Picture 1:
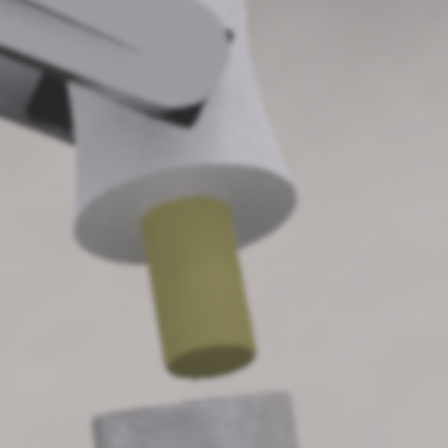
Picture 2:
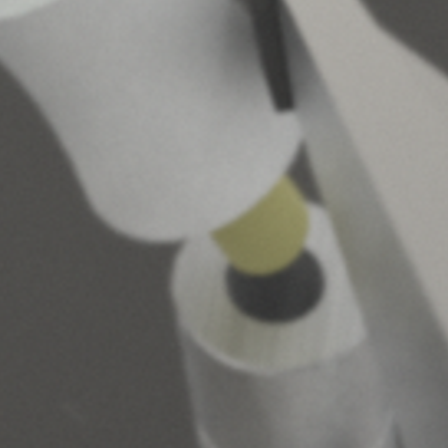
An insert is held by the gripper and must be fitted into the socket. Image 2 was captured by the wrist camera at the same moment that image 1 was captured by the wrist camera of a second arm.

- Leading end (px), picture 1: [211, 362]
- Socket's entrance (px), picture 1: [190, 402]
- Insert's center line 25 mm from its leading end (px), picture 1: [170, 136]
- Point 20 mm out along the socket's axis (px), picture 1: [161, 197]
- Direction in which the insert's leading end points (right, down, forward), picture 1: [0.11, 0.87, -0.48]
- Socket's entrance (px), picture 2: [274, 280]
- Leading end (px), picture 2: [267, 232]
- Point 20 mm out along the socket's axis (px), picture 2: [254, 135]
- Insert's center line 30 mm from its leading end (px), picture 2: [119, 29]
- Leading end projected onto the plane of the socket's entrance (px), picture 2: [270, 257]
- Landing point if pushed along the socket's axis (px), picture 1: [216, 399]
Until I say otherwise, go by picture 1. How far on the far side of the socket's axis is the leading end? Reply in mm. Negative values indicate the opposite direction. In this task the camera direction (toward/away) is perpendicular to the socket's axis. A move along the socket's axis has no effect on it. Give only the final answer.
0.4
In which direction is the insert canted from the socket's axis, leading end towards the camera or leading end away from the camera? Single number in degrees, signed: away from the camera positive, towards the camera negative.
-20
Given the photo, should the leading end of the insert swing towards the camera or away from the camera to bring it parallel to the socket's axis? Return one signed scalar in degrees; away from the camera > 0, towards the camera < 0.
20
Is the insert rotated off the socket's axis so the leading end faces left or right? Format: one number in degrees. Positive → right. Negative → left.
2
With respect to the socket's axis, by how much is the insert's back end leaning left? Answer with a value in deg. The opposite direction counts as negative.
2
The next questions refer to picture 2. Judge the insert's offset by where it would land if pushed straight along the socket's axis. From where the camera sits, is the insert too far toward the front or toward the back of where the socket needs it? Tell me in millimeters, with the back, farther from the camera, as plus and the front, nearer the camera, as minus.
+2.6 mm
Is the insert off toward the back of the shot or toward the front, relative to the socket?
Toward the back
